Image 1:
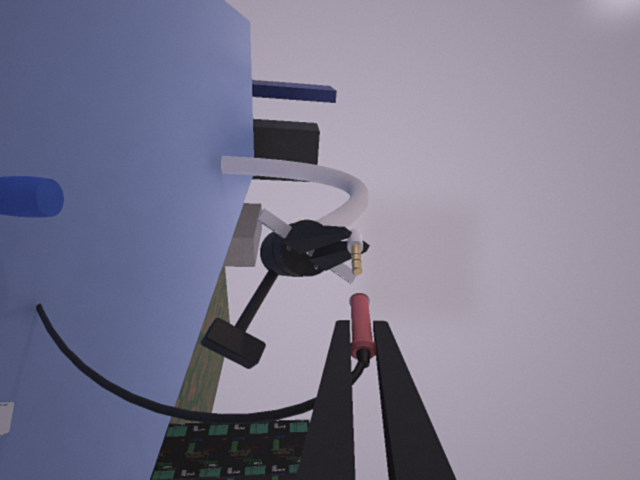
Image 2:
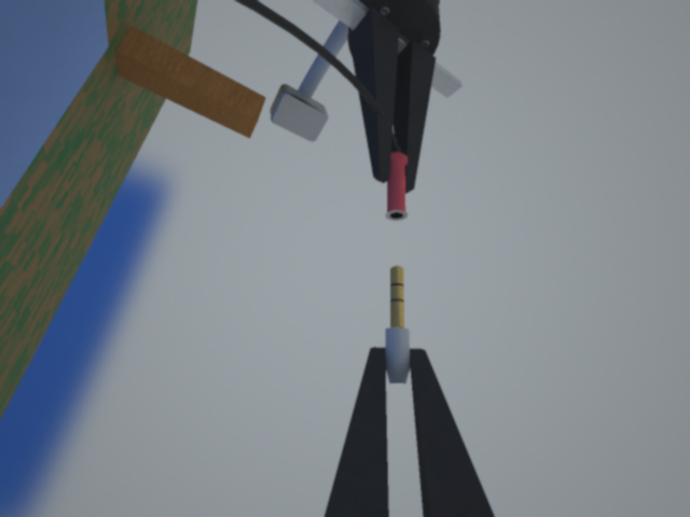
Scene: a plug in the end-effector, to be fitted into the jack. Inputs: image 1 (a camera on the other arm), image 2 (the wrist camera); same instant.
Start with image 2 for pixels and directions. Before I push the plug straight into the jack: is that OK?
Yes. It's lined up and straight, so slide it straight in.
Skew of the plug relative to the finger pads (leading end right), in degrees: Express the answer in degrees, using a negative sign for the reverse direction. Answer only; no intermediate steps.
0.0
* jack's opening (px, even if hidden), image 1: [359, 301]
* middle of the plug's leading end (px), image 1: [357, 271]
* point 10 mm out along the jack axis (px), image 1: [358, 290]
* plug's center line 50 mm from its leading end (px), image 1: [354, 234]
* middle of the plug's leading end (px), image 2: [396, 267]
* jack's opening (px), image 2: [396, 215]
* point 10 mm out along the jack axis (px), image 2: [396, 233]
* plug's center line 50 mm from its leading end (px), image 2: [397, 376]
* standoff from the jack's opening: 28.1 mm
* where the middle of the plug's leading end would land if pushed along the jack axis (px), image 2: [396, 215]
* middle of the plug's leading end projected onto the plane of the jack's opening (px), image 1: [359, 301]
